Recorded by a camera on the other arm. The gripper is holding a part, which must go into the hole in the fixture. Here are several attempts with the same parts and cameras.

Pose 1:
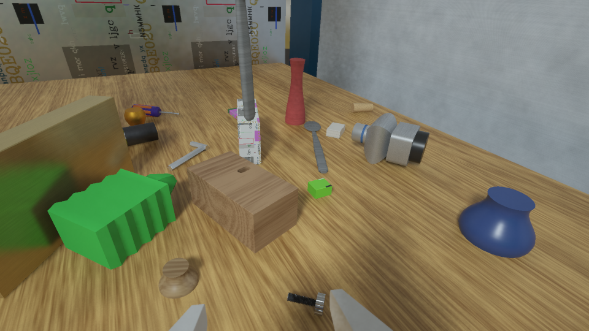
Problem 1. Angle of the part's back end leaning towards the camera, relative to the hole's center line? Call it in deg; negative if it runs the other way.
-1
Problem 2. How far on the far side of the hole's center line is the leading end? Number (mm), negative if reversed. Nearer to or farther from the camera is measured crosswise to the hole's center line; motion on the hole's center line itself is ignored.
5.9
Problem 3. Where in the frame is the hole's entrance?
[243, 169]
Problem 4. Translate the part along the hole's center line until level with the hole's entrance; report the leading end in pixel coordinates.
[252, 166]
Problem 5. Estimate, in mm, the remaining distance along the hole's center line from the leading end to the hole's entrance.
48.3 mm

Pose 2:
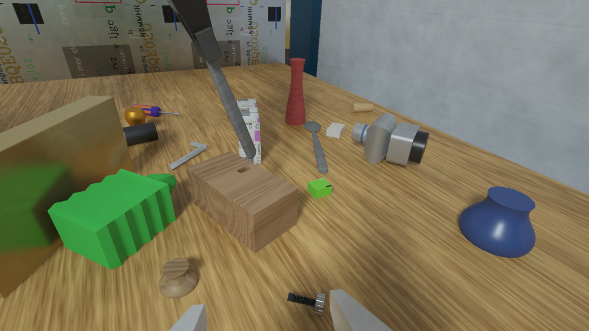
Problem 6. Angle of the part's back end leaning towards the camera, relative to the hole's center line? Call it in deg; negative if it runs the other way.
12
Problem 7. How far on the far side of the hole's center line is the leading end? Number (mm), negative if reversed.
-4.5
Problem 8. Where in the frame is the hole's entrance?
[243, 169]
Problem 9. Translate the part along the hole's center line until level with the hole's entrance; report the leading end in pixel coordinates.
[253, 171]
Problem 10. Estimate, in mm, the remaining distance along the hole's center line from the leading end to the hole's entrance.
16.4 mm

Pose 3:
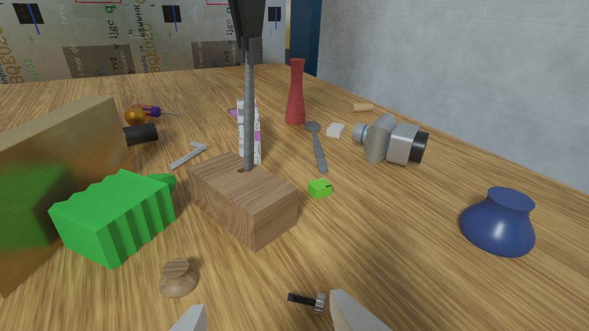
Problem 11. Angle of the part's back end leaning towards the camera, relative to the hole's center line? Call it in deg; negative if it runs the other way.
-3
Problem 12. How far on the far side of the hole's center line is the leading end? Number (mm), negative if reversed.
-3.1
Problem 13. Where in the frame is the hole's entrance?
[243, 169]
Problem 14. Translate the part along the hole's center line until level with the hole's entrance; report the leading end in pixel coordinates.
[248, 170]
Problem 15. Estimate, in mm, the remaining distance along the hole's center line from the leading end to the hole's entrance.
1.2 mm

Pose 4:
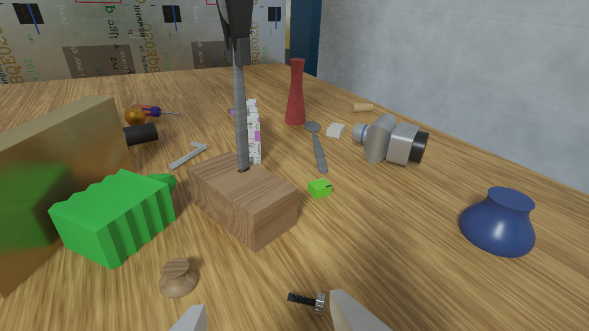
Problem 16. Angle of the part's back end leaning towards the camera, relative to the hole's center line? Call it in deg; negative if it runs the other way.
0
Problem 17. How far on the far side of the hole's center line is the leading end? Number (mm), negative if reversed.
0.0
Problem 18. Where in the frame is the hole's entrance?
[243, 169]
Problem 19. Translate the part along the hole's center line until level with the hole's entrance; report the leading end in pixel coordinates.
[243, 169]
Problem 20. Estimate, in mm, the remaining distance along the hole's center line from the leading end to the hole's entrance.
0.5 mm

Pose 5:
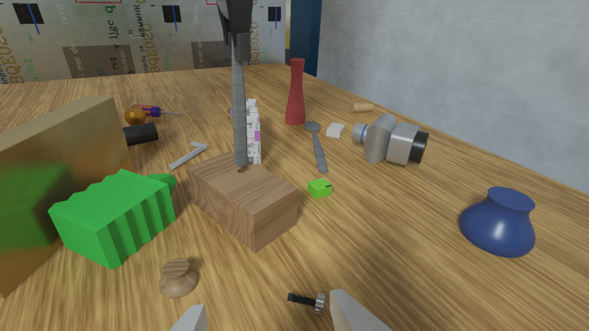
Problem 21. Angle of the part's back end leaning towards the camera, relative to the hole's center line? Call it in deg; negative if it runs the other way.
2
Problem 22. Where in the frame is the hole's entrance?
[243, 169]
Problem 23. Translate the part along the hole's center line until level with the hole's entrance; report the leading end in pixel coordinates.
[242, 169]
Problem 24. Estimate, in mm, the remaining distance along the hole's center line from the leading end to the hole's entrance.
4.5 mm

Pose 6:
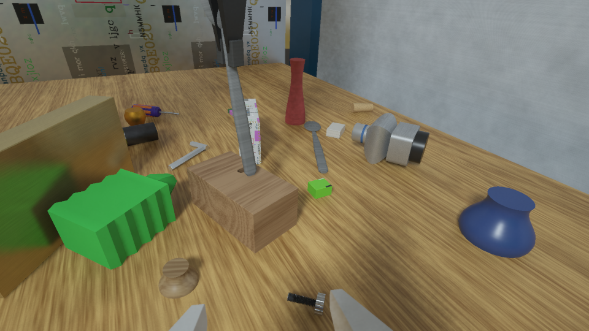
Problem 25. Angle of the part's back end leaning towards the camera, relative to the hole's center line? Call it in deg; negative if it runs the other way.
-8
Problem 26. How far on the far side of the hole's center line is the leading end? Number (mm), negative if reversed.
-11.4
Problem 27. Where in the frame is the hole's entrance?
[243, 169]
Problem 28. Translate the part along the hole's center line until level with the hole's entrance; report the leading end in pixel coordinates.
[251, 175]
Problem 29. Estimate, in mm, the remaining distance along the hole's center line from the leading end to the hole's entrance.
0.6 mm

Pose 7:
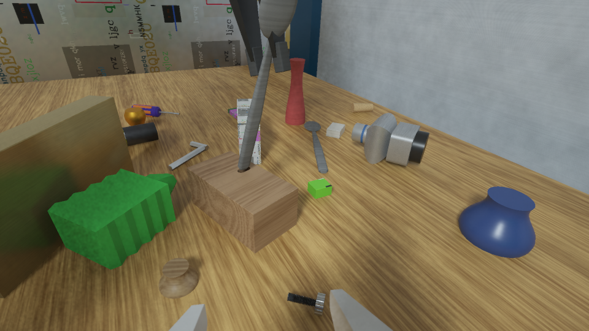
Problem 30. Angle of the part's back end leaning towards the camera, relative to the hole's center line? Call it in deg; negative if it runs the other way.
14
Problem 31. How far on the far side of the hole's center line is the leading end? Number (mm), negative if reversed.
-2.5
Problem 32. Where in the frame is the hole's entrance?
[243, 169]
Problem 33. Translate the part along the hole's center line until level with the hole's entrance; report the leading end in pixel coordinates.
[243, 170]
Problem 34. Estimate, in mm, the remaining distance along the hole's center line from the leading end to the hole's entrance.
2.8 mm
